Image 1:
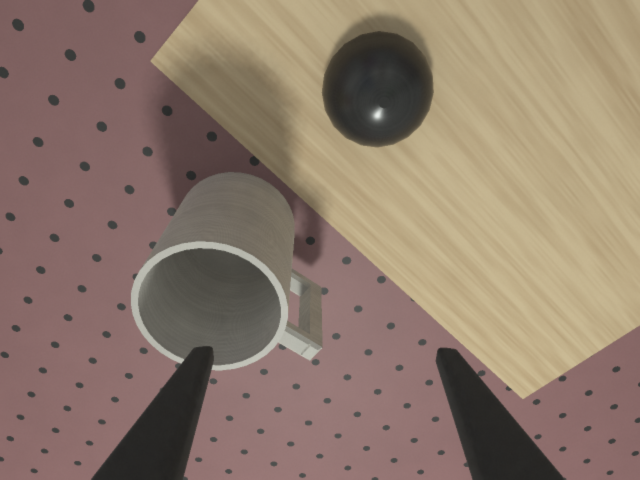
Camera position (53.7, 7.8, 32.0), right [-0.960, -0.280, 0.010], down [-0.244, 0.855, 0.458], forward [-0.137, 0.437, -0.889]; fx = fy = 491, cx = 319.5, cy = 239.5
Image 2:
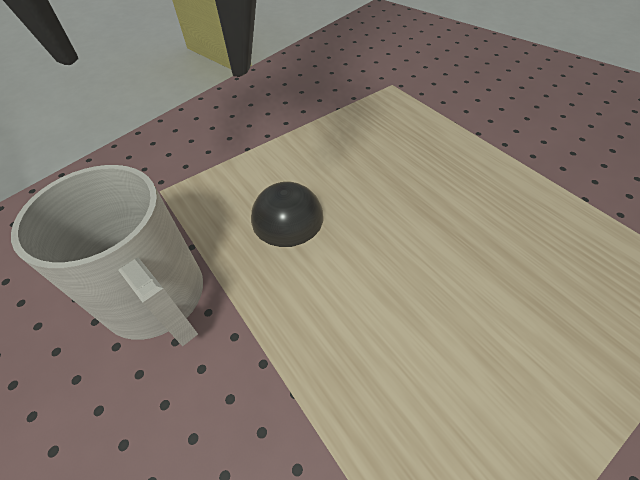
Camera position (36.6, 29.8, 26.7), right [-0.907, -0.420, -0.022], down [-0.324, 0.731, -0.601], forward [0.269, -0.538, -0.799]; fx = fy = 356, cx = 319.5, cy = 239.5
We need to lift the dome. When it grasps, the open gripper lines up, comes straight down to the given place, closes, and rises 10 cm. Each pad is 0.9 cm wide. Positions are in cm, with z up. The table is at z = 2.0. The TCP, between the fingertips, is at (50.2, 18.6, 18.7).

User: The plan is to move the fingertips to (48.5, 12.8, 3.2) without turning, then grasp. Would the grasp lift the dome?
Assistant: Yes
